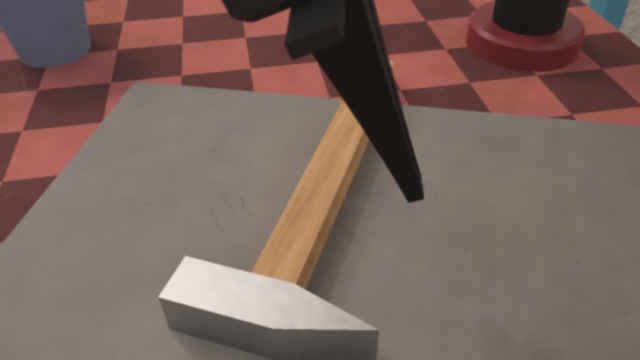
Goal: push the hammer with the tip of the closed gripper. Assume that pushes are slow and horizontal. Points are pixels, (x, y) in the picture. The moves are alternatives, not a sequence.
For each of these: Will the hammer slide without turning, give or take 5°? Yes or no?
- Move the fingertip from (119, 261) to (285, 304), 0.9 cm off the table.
No
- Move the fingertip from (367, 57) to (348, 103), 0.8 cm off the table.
Yes
